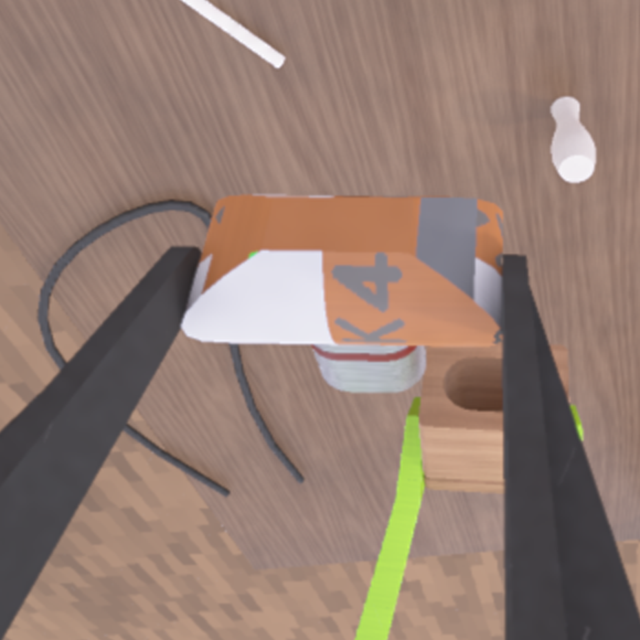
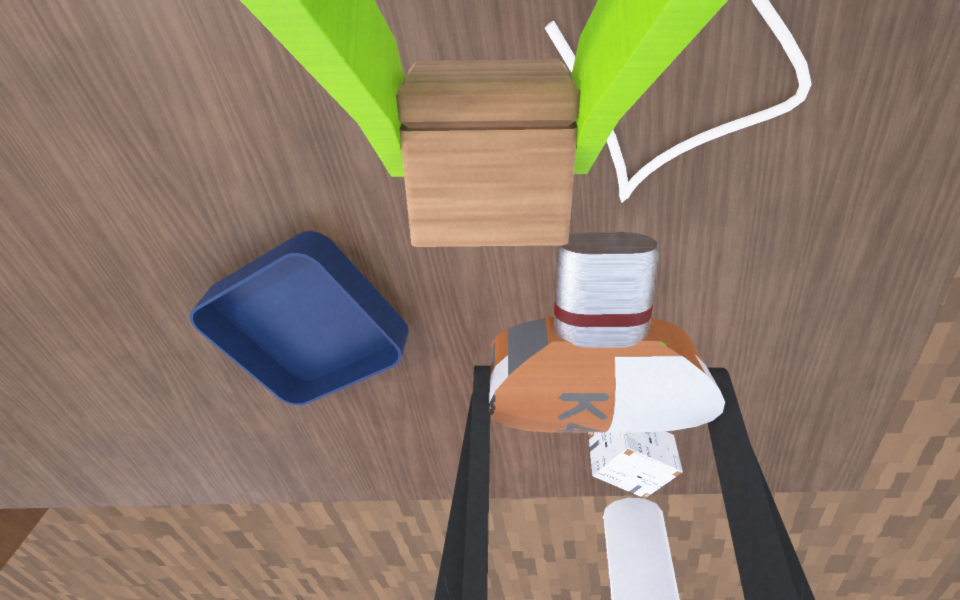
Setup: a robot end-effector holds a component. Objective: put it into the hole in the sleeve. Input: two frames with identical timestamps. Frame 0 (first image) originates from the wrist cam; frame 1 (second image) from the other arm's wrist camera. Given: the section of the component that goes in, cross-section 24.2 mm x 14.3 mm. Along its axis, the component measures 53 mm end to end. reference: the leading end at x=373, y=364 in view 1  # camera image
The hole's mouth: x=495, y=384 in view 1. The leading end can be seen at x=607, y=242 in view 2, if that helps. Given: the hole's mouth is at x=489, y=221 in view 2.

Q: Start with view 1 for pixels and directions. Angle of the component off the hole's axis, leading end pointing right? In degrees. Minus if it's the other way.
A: 2
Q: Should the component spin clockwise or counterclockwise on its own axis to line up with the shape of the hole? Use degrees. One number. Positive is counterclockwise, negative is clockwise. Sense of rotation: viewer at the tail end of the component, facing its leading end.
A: -1
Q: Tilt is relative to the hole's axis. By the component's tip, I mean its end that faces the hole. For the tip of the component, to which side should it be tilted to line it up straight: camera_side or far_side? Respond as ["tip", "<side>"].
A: ["tip", "camera_side"]
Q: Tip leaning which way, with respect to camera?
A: Away from the camera.
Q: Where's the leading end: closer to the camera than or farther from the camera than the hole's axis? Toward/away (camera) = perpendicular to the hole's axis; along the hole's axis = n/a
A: farther
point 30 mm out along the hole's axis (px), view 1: x=499, y=304
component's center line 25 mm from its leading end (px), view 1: x=359, y=307
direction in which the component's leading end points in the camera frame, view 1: [0.02, 0.60, 0.80]
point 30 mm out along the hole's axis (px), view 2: x=490, y=324
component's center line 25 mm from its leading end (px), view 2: x=600, y=332
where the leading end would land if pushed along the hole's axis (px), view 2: x=610, y=220
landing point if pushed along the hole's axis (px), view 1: x=376, y=378
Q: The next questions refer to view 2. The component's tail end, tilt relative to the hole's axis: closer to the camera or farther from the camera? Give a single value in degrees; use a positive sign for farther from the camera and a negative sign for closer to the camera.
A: -6
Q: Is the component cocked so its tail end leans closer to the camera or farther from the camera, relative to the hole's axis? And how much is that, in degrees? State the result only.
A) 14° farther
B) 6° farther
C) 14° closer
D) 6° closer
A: D
